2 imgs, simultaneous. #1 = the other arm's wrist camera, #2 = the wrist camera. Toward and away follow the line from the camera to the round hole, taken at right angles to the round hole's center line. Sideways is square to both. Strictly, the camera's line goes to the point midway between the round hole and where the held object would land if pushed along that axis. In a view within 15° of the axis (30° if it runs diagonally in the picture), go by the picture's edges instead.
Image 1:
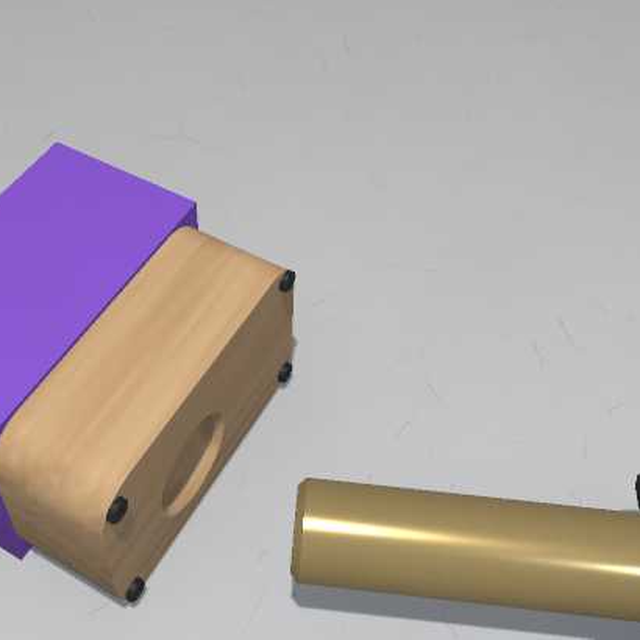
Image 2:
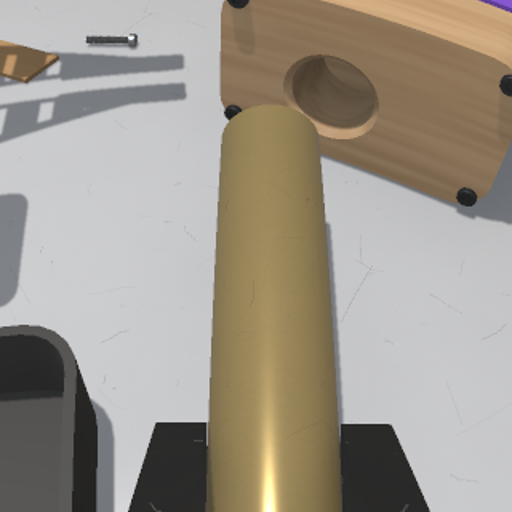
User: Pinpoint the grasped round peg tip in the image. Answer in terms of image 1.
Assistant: x=294, y=528

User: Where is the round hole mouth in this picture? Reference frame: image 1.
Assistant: x=193, y=464

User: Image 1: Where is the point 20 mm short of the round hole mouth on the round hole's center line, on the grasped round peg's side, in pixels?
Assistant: x=259, y=499

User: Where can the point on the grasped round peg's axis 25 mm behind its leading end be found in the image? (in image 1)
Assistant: x=397, y=540

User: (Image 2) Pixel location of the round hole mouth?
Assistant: x=330, y=98

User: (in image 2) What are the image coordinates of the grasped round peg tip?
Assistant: x=270, y=136

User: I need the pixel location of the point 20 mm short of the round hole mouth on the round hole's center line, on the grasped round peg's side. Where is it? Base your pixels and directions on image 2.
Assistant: x=304, y=133

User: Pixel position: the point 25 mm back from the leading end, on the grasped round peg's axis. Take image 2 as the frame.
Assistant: x=271, y=205

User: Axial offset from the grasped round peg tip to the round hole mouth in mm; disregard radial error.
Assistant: 32.7 mm

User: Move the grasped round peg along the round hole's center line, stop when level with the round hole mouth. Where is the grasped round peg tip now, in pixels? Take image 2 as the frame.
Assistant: x=316, y=77

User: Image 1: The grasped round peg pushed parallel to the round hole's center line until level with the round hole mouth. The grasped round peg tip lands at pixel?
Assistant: x=182, y=467

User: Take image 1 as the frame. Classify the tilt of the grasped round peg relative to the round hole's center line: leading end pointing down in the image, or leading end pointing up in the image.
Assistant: Down

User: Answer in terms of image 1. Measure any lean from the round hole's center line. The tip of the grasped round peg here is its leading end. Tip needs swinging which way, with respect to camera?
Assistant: Away from the camera.

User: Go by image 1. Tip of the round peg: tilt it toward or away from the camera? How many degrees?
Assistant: Away, 12°

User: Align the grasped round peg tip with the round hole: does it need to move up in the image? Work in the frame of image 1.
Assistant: Yes

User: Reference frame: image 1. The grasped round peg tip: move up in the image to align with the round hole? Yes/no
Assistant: Yes

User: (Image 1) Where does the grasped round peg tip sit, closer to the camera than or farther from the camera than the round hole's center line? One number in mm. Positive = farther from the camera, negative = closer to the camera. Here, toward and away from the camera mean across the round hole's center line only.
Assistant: -7.4

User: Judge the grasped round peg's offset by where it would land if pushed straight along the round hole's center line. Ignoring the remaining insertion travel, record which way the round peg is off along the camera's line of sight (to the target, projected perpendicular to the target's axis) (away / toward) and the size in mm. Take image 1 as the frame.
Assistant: Toward, 7.4 mm
